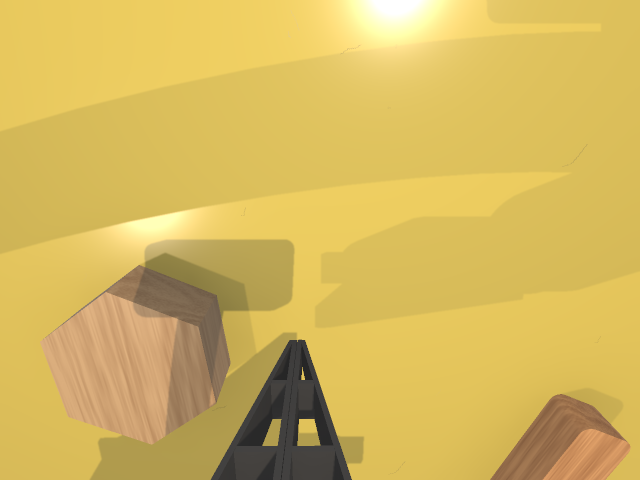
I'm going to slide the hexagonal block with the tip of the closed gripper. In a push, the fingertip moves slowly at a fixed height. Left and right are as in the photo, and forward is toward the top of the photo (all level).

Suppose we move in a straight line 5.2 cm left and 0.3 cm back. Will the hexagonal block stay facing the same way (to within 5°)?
Yes
